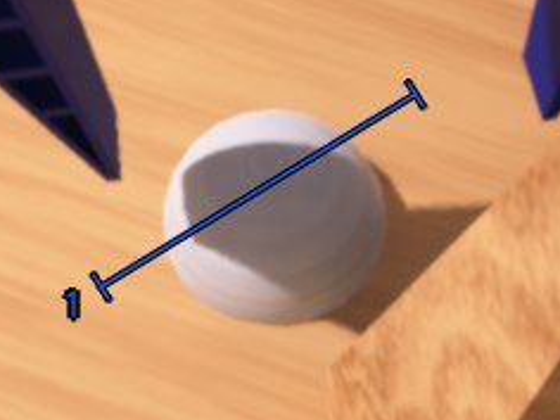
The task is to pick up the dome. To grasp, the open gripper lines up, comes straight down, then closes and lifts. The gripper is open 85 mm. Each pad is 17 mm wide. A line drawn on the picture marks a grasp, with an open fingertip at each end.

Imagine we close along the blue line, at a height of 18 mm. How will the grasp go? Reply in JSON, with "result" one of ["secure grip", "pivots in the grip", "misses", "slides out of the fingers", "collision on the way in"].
{"result": "slides out of the fingers"}
